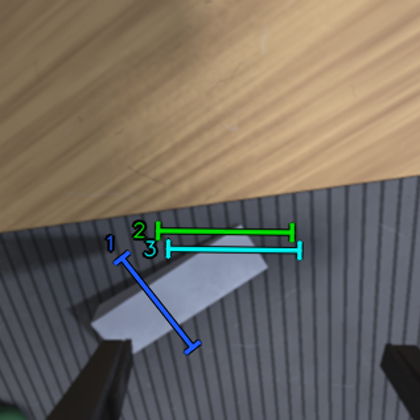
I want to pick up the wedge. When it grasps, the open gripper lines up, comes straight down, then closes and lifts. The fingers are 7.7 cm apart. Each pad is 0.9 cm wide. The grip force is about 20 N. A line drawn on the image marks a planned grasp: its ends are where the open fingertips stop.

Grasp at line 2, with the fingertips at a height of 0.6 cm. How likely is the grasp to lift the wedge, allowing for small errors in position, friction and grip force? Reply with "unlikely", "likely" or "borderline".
unlikely
